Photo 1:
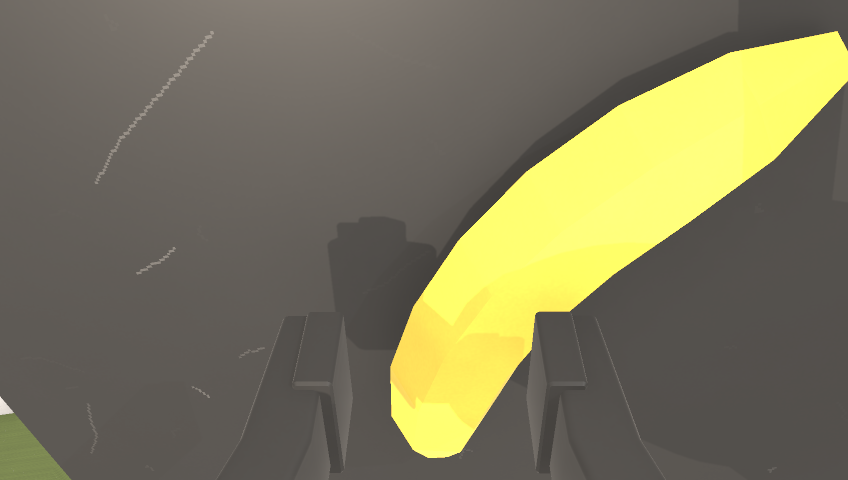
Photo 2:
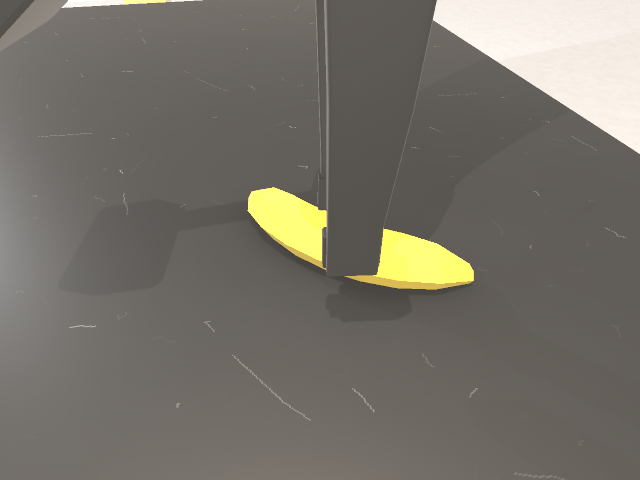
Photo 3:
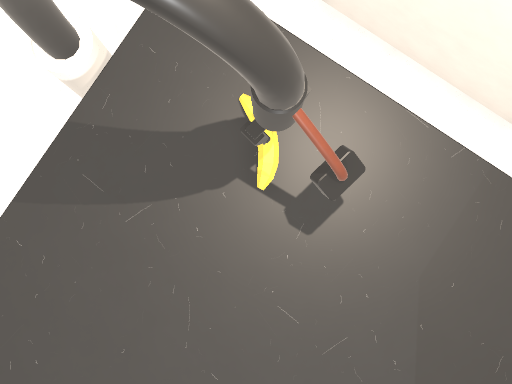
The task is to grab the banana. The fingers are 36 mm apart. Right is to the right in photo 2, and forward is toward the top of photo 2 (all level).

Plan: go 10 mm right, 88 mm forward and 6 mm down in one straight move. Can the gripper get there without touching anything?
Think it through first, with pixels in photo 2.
Path of the gripper's tip: (346, 232) to (355, 153)
Height above the table: 34 mm to 28 mm
Nothing is in the way.
Answer: Yes
